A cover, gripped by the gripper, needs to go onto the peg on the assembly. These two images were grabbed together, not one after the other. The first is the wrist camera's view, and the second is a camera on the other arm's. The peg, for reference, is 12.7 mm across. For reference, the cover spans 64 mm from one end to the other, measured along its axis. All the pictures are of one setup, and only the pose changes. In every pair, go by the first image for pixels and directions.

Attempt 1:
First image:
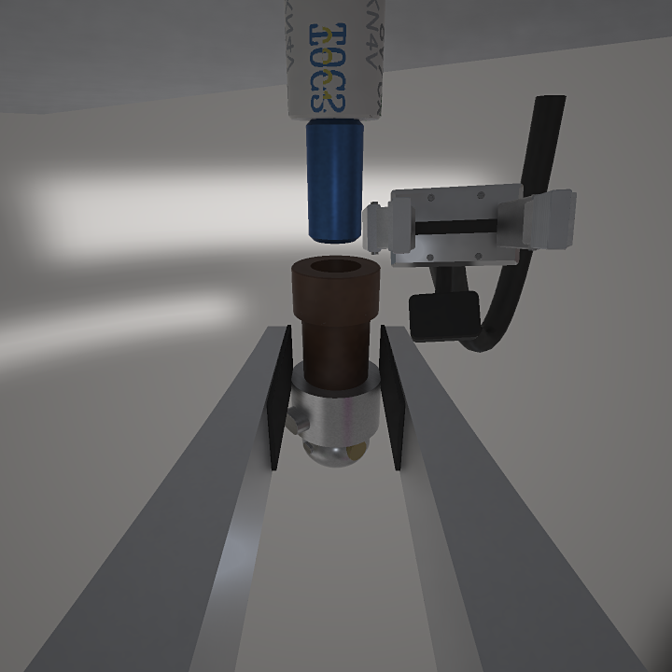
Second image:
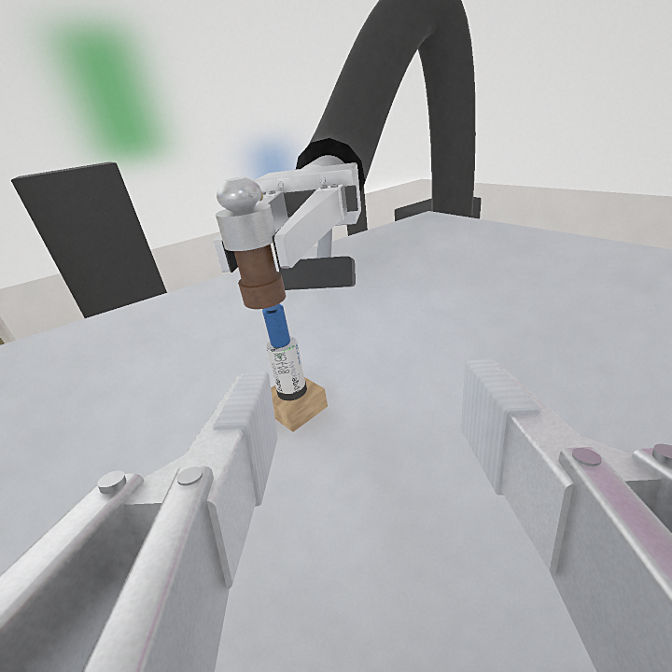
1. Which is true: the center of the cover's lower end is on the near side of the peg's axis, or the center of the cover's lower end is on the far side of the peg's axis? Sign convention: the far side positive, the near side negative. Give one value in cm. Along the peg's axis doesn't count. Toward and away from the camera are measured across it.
0.8
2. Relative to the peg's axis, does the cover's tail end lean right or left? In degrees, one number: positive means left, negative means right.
0
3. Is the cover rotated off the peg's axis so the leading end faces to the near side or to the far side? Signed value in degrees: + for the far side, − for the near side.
0
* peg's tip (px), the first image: [334, 239]
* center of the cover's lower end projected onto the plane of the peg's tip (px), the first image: [335, 232]

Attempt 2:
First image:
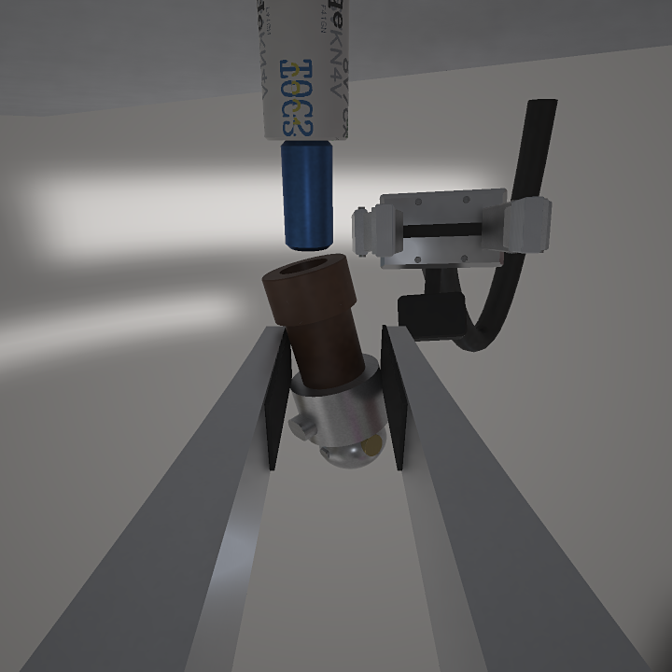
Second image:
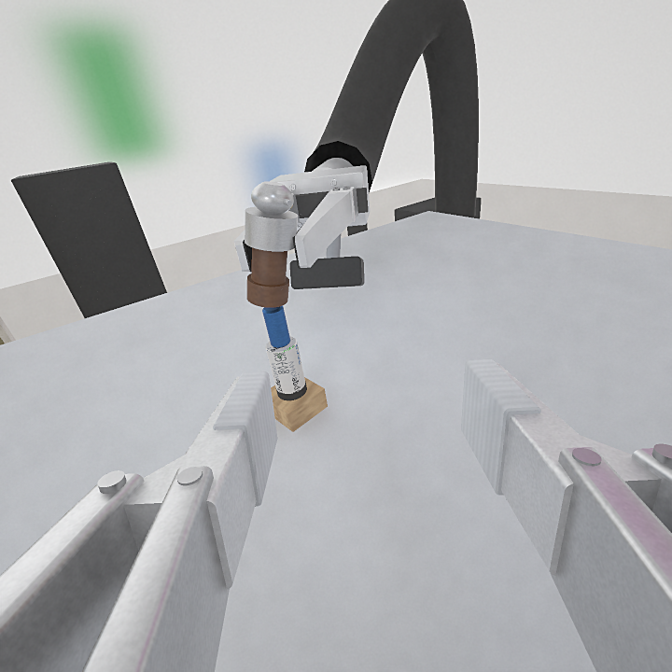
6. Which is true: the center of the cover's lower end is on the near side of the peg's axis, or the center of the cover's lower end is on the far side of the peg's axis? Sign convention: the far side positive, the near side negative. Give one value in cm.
0.0
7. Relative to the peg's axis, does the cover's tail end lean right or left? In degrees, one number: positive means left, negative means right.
-14
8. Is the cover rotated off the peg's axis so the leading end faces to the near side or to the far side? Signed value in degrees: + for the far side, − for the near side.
5
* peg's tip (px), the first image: [309, 247]
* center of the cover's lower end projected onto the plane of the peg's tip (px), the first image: [302, 247]

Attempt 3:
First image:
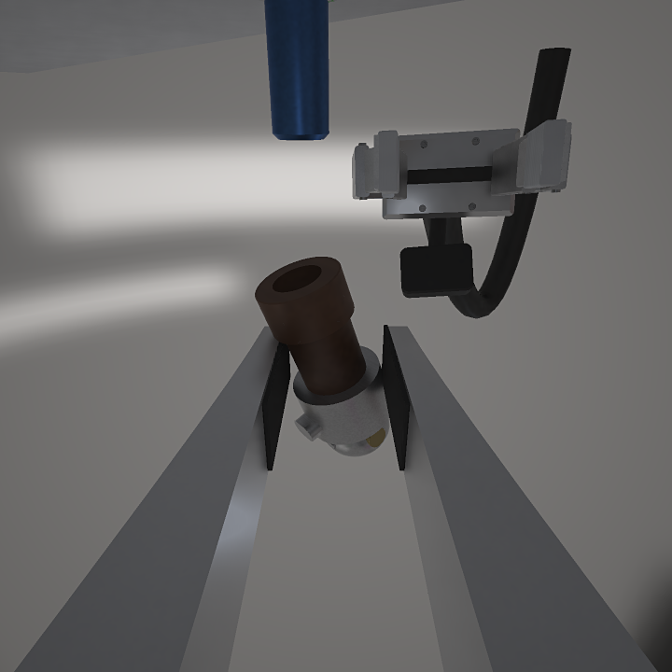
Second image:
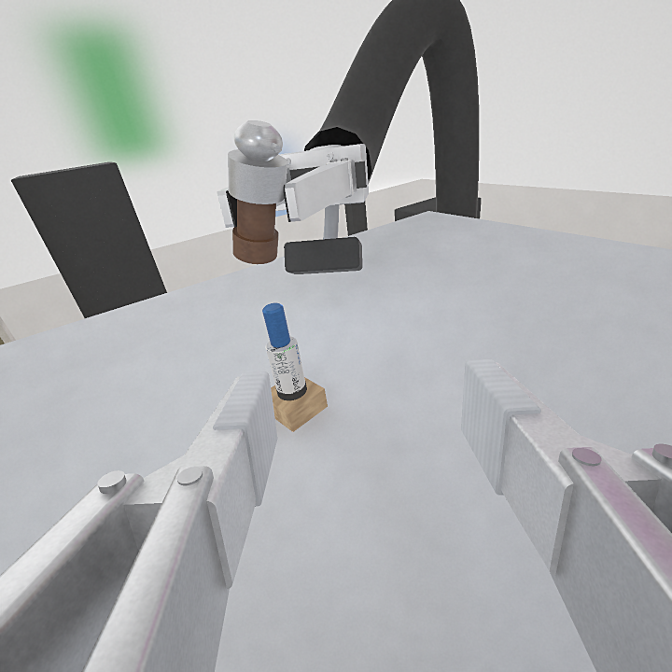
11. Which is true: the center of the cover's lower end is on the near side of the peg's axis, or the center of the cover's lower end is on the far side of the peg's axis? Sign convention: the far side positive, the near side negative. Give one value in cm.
0.1
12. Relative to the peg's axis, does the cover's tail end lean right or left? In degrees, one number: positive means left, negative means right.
-18
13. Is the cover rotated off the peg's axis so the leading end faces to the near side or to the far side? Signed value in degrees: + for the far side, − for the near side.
-5
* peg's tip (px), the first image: [301, 139]
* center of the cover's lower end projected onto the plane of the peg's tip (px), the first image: [290, 139]

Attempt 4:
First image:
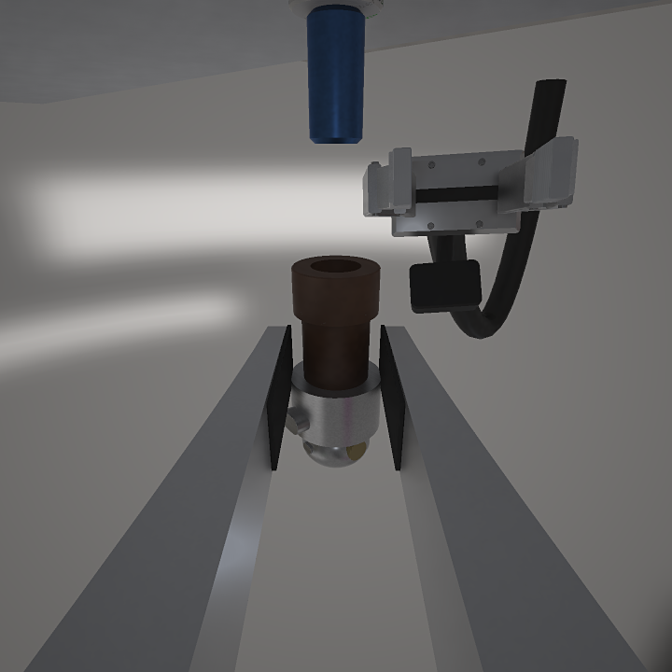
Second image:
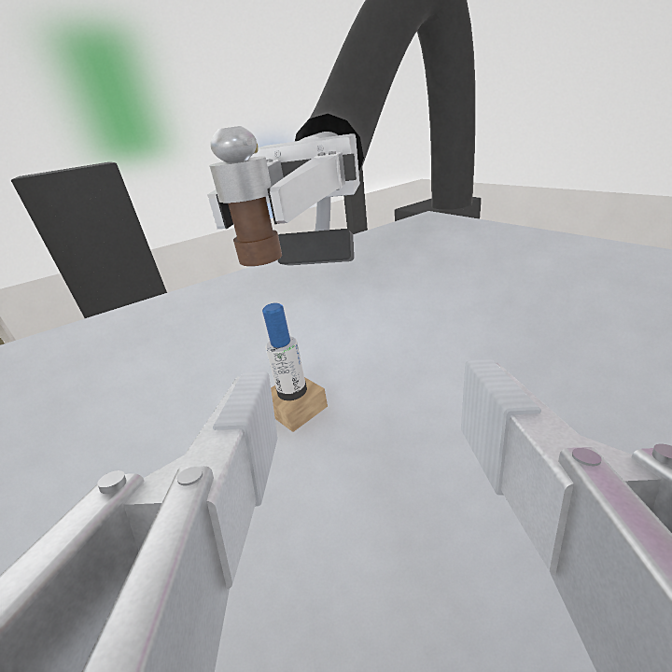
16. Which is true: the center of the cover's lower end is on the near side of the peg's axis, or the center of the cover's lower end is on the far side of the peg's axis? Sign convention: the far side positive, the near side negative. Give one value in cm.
0.0
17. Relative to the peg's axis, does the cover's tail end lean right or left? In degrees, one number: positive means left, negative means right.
0
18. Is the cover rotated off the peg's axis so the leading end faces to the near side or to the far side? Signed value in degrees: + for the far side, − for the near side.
0
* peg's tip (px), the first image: [335, 143]
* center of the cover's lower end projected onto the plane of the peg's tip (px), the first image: [335, 143]
